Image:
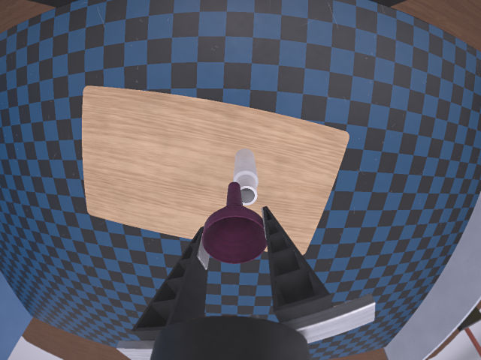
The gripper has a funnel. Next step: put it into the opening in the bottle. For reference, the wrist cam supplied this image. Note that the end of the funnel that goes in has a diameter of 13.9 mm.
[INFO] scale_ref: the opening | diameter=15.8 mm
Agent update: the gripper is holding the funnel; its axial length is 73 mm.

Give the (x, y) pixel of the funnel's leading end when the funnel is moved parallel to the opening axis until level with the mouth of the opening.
(234, 185)
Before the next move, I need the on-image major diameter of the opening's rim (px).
17
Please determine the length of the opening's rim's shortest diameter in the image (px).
15
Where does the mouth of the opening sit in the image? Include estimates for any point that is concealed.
(246, 195)
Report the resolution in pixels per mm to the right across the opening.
1.1
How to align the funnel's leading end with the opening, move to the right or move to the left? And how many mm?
11.3 mm right
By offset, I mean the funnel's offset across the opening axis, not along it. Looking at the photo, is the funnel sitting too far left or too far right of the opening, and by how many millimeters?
Too far left, 11.3 mm
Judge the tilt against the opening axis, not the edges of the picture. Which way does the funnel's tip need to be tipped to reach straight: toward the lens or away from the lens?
Away from the lens, by 4°.
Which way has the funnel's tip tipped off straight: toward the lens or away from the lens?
Toward the lens, by 4°.
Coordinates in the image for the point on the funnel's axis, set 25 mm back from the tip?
(234, 202)
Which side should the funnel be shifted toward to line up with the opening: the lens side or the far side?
the far side
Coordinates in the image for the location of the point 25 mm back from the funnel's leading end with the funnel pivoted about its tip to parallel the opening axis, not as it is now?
(233, 200)
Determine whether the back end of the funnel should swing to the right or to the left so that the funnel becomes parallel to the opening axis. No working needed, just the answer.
left
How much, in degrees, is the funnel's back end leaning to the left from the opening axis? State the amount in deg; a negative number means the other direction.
-2
